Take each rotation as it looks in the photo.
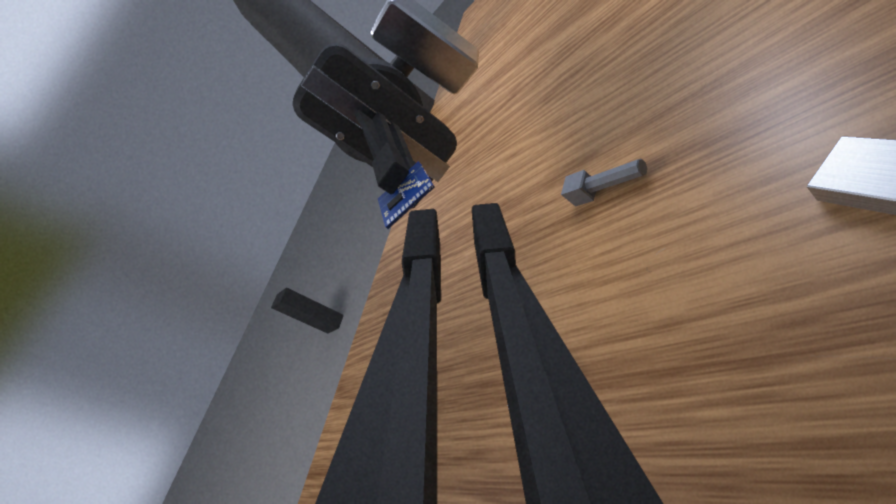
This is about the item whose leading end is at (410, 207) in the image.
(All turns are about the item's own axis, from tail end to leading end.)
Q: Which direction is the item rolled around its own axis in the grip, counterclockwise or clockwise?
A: Clockwise
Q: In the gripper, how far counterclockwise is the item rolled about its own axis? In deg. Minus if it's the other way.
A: -11.4
